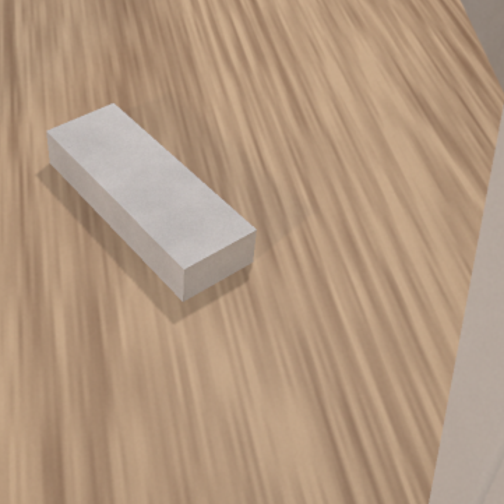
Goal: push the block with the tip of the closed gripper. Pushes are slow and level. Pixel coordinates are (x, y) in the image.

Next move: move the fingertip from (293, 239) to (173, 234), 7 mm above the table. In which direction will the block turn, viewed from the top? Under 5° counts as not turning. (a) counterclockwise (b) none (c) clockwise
c

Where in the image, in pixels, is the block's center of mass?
(145, 193)

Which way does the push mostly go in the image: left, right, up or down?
left
